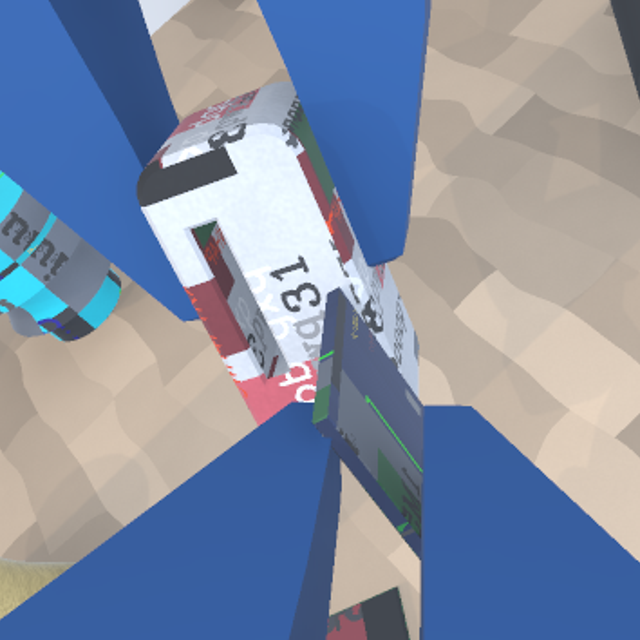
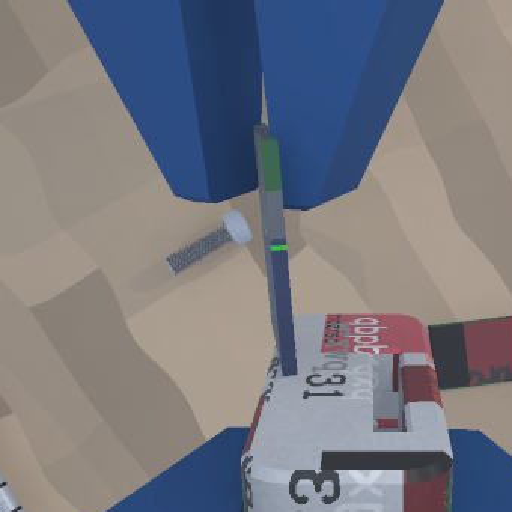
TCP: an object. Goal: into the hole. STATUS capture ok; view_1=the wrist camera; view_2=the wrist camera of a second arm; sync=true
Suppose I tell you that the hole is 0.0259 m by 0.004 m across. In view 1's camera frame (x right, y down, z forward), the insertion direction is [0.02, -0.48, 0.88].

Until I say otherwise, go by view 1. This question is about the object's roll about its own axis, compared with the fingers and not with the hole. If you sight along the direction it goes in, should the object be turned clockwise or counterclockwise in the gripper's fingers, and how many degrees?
Clockwise, 32 degrees
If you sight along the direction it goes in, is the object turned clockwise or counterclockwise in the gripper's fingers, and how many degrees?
Counterclockwise, 32 degrees
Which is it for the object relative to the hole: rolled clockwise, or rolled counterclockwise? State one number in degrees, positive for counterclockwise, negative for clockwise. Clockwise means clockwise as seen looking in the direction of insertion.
10
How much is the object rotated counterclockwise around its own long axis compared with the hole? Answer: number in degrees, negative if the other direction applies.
10
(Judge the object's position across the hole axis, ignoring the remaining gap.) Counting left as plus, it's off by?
-20.6 mm
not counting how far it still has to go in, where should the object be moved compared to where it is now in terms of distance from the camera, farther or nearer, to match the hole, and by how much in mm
nearer, 2.5 mm
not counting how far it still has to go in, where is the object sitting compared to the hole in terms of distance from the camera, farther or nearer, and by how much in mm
farther, 2.5 mm
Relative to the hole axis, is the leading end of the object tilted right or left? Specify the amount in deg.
2° left
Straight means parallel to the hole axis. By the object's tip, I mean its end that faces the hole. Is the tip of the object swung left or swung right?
It's swung left.
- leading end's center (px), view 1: (377,352)
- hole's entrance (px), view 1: (241,305)
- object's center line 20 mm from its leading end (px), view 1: (377,432)
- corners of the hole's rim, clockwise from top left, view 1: (188,231), (215,222), (291,373), (266,381)
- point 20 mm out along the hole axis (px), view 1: (213,381)
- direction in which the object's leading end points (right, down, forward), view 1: [-0.02, -0.47, 0.88]
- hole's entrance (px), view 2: (387,385)
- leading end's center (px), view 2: (283,346)
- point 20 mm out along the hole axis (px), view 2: (389,241)
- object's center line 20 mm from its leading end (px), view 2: (271,216)
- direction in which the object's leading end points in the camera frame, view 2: [0.05, 0.93, 0.35]
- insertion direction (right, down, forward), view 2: [0.00, 0.93, 0.36]
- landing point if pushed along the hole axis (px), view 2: (283,348)
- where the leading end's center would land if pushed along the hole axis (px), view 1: (377,351)
